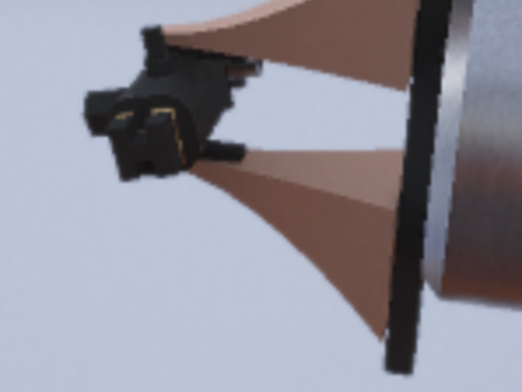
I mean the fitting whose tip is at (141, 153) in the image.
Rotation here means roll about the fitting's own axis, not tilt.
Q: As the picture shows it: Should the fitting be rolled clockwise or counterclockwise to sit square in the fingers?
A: clockwise
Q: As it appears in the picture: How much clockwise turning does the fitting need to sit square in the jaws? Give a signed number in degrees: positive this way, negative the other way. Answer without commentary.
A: 13
